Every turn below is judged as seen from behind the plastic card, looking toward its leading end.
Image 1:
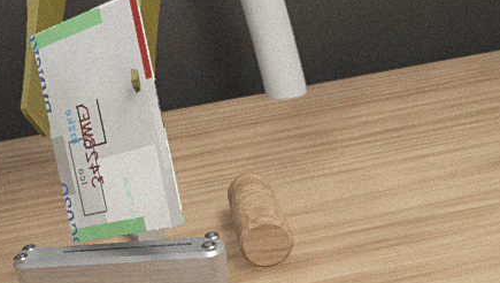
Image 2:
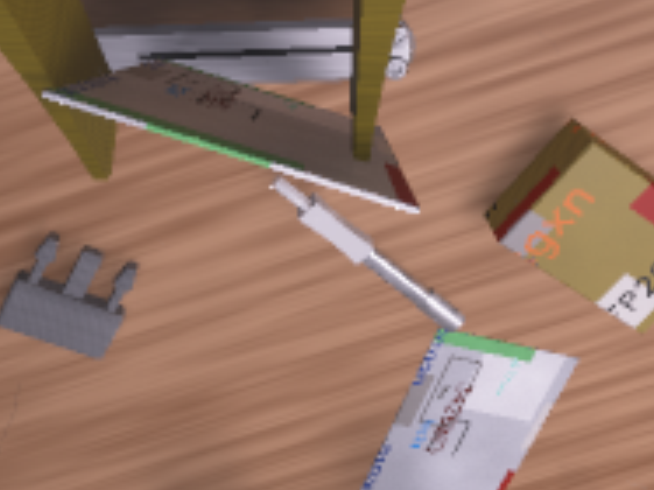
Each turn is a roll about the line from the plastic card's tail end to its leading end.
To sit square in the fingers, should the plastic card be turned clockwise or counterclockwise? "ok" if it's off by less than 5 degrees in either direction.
counterclockwise
